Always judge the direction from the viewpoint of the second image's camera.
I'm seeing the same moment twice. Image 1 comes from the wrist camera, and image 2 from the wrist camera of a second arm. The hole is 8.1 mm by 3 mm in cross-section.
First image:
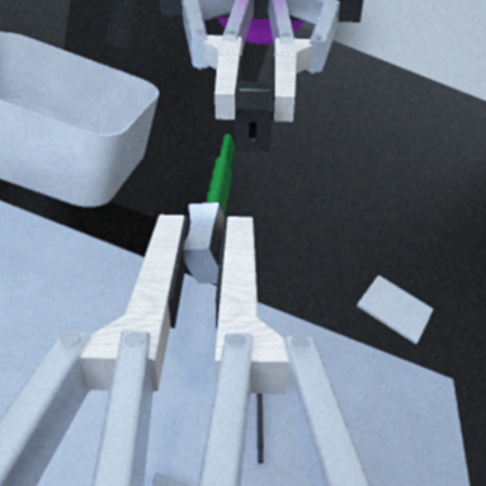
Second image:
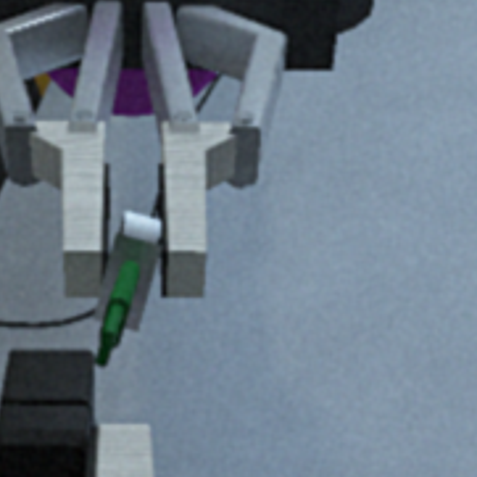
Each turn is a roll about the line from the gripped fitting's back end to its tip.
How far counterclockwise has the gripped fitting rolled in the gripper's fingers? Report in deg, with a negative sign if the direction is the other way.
-14.5
